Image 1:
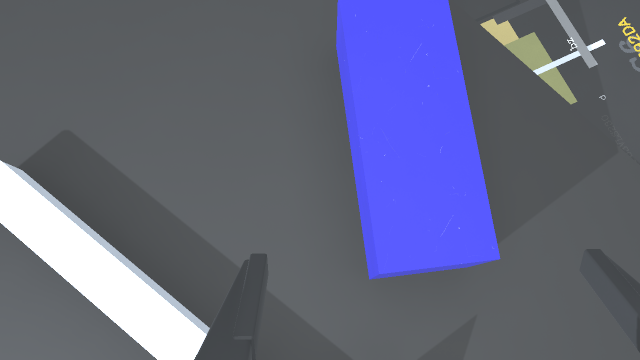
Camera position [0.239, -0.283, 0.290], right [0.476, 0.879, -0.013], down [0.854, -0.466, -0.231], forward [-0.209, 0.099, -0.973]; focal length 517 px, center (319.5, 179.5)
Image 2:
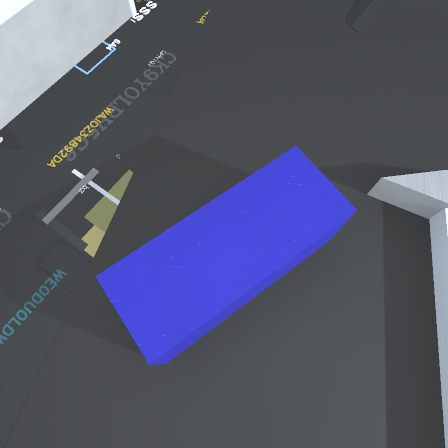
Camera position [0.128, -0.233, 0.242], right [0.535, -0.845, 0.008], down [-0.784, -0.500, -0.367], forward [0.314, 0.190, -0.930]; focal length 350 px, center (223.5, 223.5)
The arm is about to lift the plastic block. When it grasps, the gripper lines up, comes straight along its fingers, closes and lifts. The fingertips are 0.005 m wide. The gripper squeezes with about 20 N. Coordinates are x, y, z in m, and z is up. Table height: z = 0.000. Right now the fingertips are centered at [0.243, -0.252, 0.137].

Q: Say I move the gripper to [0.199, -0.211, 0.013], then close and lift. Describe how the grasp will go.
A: It's held firmly, and lifts cleanly.
